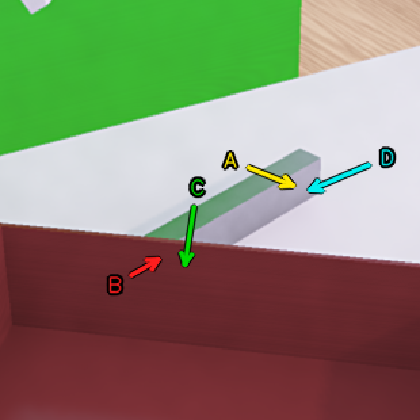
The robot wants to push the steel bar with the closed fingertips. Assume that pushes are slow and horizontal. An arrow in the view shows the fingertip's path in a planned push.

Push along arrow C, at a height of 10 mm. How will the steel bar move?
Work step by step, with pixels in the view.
The push goes from (194, 206) to (184, 264).
In the view, it goes mostly down.
The center of mass is at (236, 213). Projected to the push's height, it's at (236, 218).
The push's line passes left of the center of mass.
Pushing down, left of the center of mass, turns it counterclockwise.
Answer: It slides, and turns counterclockwise by about 15° (seen from above).
